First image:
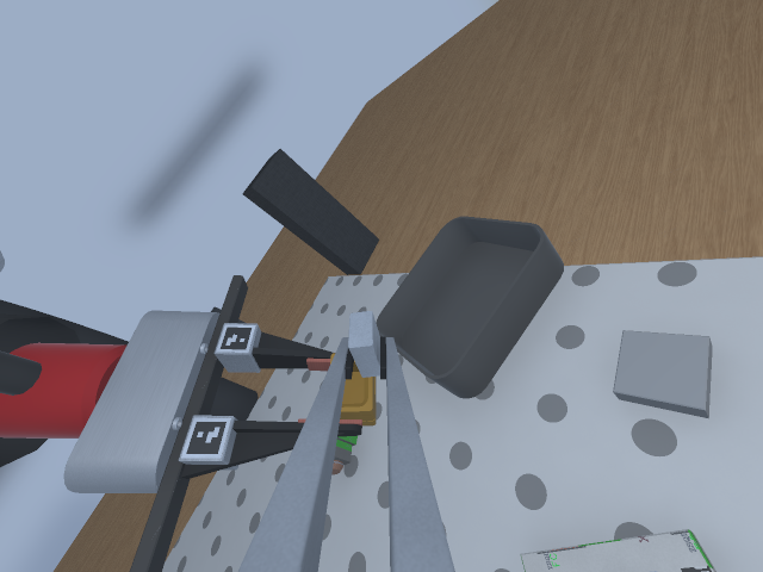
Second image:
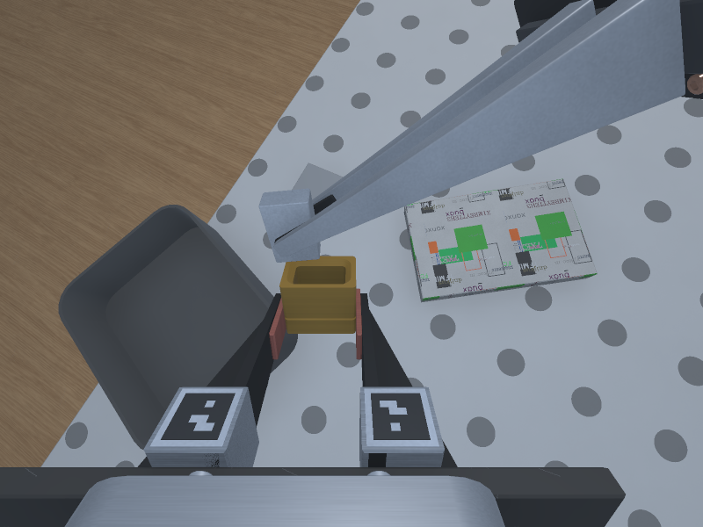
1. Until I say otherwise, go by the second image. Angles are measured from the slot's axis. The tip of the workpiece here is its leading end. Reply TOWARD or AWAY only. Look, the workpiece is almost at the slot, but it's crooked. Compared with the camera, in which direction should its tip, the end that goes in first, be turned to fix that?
TOWARD
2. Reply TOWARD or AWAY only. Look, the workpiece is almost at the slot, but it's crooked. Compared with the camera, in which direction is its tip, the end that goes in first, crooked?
AWAY
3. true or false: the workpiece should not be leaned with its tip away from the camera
true
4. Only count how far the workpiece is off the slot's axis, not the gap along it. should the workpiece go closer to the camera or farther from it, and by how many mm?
closer to the camera, 11.0 mm
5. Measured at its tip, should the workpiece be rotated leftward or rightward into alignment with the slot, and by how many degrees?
Leftward, 5.8°
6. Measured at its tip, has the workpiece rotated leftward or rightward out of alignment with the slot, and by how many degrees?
Rightward, 5.8°
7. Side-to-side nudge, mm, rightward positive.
7.2 mm
